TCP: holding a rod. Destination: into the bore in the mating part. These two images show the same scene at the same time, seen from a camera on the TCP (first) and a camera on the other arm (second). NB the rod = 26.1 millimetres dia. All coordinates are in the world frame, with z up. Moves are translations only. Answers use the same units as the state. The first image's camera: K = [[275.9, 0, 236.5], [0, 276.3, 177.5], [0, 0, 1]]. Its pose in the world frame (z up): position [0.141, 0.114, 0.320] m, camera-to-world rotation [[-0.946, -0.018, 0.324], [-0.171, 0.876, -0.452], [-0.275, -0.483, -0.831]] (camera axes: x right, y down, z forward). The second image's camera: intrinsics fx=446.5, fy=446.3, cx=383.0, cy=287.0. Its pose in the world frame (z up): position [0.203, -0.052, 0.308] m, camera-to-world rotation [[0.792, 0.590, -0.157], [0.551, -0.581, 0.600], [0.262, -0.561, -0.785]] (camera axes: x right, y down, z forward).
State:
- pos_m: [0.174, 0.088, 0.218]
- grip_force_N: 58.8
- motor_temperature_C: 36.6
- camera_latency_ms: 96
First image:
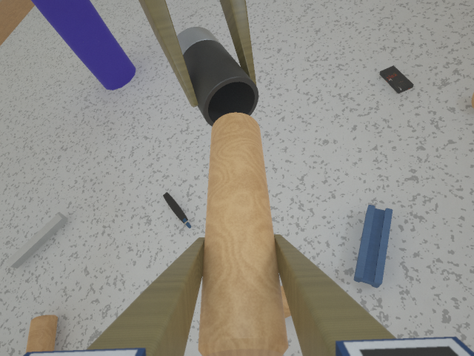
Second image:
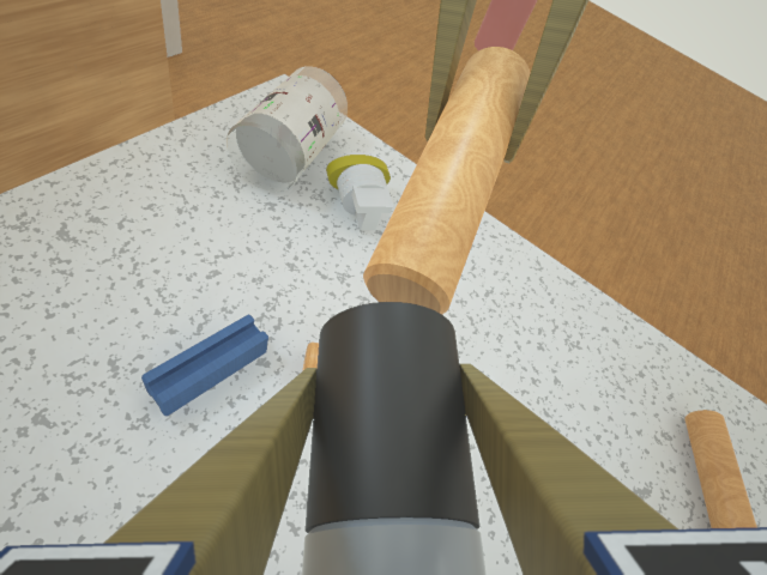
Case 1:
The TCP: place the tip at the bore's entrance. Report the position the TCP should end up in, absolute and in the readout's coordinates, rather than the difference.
[0.178, 0.072, 0.221]
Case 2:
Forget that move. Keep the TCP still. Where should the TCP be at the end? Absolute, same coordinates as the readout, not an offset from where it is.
[0.174, 0.088, 0.218]
